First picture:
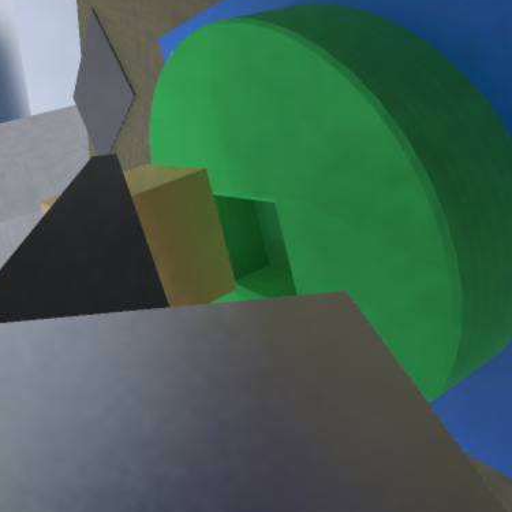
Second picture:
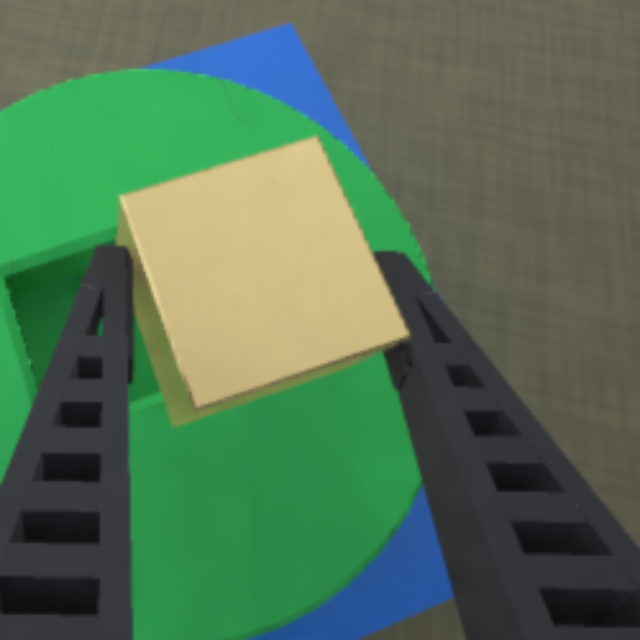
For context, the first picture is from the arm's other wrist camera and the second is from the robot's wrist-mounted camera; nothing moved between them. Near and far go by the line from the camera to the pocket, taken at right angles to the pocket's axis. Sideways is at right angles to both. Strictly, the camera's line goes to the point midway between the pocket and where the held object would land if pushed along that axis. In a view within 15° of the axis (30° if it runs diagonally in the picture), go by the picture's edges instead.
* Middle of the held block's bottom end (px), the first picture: [187, 219]
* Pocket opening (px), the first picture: [246, 249]
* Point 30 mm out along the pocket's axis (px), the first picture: [163, 285]
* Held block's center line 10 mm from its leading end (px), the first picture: [156, 232]
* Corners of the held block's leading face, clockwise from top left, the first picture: [148, 165], [206, 169], [236, 285], [173, 257]
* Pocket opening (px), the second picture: [102, 322]
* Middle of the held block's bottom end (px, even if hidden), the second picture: [225, 312]
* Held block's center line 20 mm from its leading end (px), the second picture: [243, 286]
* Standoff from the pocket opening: 22.4 mm
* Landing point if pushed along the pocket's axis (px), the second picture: [208, 338]
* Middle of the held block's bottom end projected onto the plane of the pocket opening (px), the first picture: [253, 194]
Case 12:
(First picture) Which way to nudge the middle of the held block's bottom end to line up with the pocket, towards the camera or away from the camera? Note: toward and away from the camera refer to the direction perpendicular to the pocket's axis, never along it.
Away
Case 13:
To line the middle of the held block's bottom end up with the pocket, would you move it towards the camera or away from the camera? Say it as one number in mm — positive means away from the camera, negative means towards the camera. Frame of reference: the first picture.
16.3
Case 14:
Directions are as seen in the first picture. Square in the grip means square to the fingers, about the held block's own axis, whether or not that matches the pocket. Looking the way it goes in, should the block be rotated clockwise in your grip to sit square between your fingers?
Yes
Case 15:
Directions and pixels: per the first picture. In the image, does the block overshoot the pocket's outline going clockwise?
Yes.
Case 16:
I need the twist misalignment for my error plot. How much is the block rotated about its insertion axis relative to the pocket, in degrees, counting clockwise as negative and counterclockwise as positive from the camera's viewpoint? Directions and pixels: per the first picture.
-1.8°
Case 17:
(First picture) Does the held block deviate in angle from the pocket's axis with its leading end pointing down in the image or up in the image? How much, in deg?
2.1° up
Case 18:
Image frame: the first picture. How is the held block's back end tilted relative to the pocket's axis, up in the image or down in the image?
Down
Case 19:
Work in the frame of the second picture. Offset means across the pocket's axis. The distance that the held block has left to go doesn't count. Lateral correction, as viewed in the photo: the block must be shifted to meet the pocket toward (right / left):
Left
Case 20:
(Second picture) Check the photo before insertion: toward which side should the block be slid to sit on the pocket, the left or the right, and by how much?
The left, 21.3 mm
